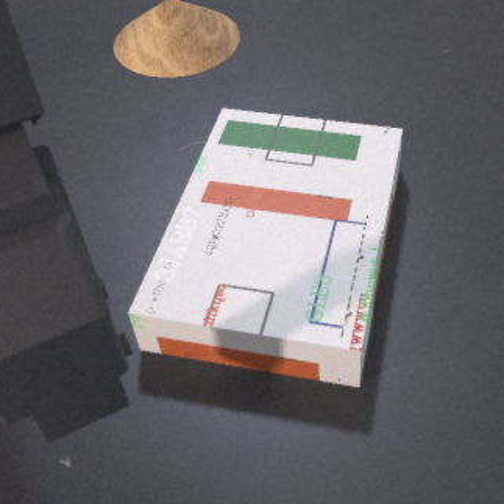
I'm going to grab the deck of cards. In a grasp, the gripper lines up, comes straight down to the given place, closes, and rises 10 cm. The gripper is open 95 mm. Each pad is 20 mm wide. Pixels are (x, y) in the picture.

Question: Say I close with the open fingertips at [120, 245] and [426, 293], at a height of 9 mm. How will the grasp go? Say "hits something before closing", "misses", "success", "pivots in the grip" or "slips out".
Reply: success
